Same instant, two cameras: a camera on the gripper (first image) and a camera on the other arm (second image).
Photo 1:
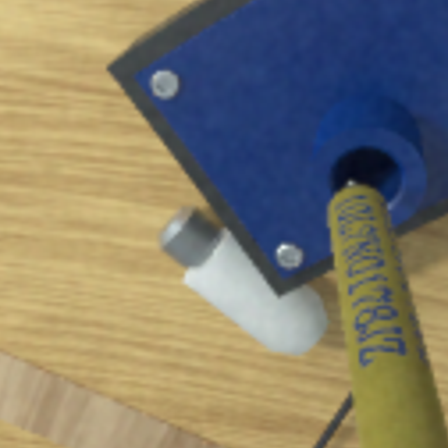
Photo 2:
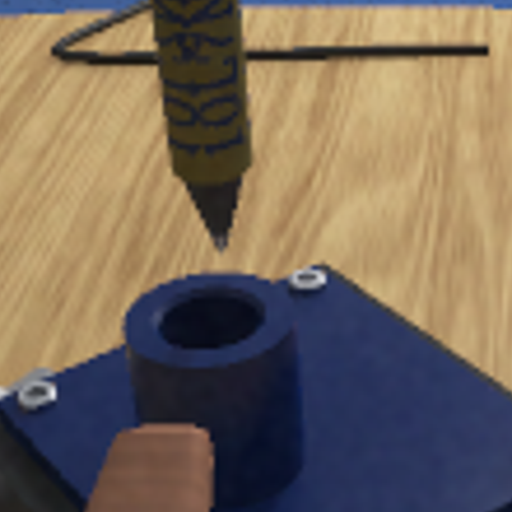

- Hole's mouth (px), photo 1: (367, 180)
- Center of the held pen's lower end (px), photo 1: (351, 183)
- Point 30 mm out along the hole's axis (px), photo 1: (366, 242)
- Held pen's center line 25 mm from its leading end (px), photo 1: (363, 237)
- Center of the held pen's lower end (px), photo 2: (221, 250)
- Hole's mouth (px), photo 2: (208, 317)
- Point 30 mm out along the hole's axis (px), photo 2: (186, 119)
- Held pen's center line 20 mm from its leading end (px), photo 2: (208, 125)
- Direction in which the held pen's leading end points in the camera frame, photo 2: [0.04, 0.68, 0.74]
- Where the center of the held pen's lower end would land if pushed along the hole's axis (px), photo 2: (227, 303)
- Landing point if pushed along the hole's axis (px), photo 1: (352, 168)
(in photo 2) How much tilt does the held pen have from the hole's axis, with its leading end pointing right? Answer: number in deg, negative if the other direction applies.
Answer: 0
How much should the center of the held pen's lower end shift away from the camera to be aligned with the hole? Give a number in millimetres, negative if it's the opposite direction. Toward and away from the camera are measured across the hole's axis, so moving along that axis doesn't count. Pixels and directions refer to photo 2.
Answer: -2.9
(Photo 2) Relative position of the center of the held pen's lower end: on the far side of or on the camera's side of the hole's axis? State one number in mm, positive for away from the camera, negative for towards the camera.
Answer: 2.9
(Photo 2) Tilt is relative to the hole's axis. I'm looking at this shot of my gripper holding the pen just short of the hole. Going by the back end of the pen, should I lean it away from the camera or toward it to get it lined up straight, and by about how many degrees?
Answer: Away from the camera, 6°
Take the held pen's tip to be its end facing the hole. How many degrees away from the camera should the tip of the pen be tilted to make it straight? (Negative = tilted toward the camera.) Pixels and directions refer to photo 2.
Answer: -6°
